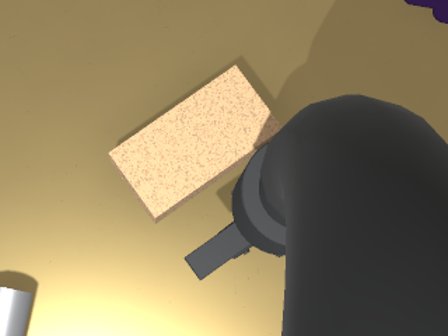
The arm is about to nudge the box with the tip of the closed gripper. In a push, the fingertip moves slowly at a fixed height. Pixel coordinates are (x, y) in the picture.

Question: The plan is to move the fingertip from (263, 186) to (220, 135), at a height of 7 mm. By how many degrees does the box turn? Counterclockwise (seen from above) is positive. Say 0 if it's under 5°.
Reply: 17
